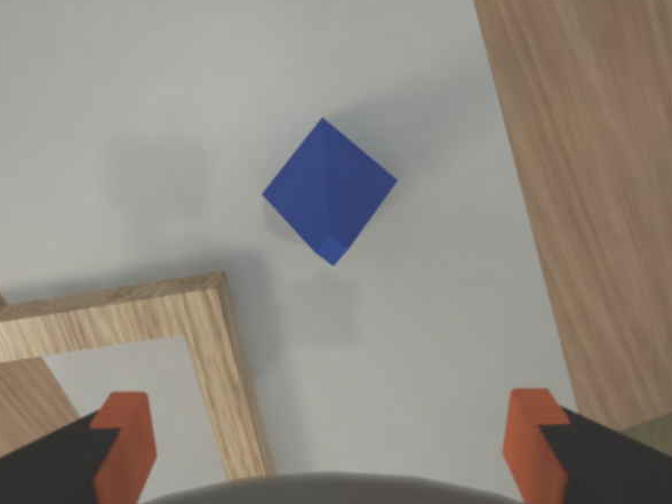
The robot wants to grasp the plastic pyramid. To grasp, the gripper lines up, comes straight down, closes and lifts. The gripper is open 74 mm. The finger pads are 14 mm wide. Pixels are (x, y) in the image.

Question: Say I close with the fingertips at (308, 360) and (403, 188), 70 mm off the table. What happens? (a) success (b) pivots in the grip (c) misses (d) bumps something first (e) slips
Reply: e
